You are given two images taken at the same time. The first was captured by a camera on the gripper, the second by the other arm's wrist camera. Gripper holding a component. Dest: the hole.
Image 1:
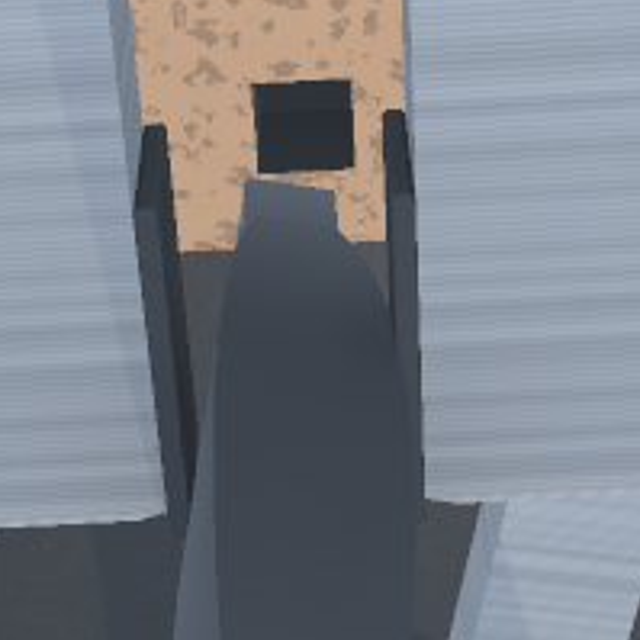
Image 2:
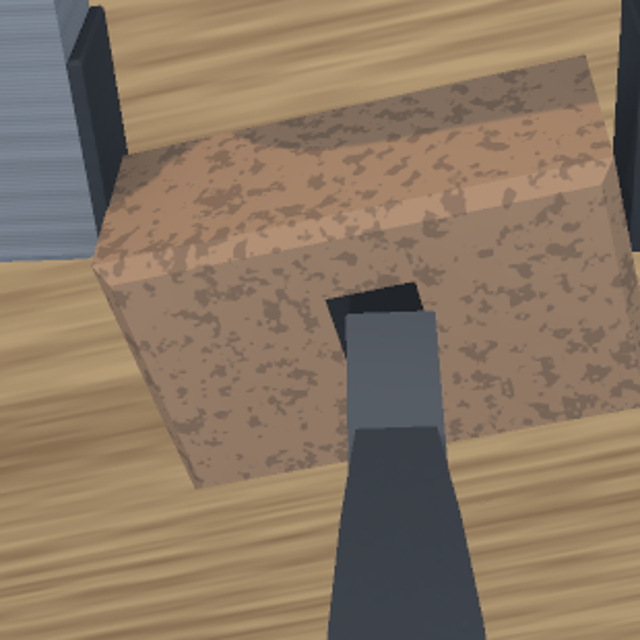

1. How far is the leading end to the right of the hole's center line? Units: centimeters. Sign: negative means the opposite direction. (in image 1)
-0.16

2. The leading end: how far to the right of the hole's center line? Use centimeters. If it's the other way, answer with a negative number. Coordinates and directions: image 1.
-0.16

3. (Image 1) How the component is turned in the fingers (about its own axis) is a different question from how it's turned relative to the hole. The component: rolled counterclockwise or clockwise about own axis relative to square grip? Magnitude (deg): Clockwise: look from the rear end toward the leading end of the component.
clockwise, 12 degrees

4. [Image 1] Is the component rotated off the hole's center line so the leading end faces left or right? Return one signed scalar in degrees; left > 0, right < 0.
0

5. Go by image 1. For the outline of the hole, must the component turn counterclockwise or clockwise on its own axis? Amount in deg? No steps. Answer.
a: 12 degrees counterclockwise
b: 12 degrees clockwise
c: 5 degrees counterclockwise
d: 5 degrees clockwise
a

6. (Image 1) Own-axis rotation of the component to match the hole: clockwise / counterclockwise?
counterclockwise

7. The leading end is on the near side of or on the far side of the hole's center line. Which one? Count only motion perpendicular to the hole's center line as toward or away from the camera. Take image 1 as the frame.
far side

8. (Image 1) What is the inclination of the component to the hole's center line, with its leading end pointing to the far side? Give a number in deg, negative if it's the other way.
7
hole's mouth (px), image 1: (304, 126)
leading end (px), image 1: (283, 224)
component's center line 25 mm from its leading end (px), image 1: (285, 363)
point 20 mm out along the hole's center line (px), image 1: (307, 254)
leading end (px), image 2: (391, 340)
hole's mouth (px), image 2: (381, 325)
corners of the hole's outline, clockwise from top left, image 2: (324, 299), (415, 281), (436, 349), (348, 366)
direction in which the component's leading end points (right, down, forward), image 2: [-0.03, -0.64, 0.77]
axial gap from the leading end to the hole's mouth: 0.71 cm
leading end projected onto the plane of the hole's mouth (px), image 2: (390, 279)
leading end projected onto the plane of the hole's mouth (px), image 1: (283, 181)

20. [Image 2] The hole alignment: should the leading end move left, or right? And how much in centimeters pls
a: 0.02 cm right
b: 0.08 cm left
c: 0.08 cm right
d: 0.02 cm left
b
